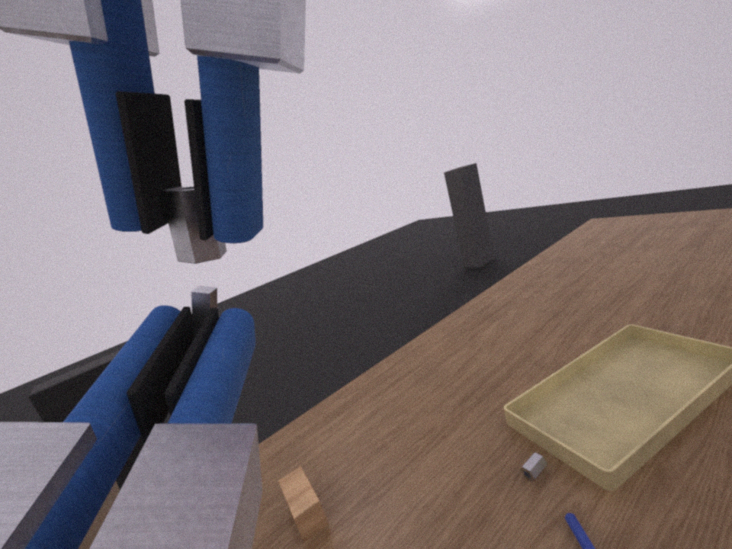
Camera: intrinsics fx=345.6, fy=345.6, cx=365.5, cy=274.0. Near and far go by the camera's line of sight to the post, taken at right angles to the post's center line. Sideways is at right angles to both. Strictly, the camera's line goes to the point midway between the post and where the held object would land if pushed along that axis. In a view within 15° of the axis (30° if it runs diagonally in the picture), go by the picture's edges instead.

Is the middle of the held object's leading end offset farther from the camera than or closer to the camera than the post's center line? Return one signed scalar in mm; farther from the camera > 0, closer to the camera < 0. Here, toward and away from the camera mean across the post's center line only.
1

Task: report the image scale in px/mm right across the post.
3.2

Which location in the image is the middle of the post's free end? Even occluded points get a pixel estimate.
x=204, y=289

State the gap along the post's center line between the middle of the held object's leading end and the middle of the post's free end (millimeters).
11

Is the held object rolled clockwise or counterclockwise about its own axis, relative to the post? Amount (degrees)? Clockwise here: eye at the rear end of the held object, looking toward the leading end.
21.5° clockwise

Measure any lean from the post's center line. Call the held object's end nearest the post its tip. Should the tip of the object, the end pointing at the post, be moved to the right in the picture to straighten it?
No

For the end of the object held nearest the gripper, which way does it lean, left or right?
left

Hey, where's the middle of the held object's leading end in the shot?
x=203, y=256

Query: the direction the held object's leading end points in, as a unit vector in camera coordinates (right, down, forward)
[0.04, 0.94, 0.35]

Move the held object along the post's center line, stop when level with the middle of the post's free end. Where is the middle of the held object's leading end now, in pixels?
x=204, y=288
